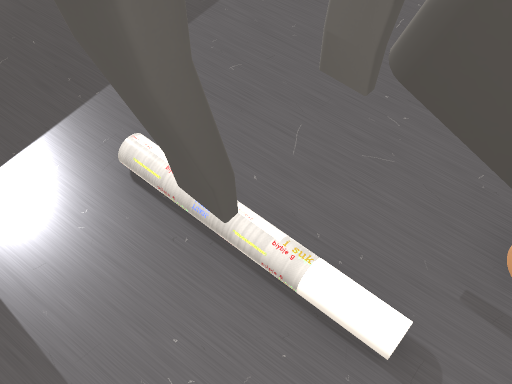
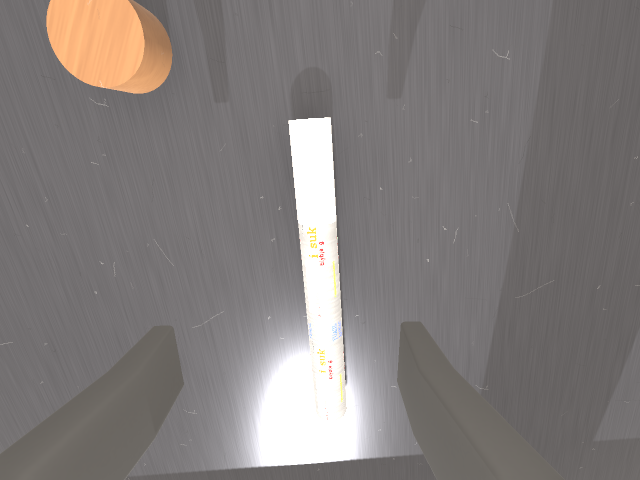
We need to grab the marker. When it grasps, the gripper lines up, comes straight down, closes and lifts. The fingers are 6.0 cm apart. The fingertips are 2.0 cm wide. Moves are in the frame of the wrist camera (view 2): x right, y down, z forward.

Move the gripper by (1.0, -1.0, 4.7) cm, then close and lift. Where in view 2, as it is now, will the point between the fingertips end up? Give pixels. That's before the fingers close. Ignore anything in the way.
(322, 292)

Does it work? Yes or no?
No

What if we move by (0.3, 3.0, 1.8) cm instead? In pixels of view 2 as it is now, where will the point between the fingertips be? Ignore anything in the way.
(302, 427)

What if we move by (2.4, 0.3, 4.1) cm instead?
(358, 327)

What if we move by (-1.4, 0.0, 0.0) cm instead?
(236, 355)

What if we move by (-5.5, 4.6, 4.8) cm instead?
(165, 426)

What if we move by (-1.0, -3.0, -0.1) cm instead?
(250, 247)
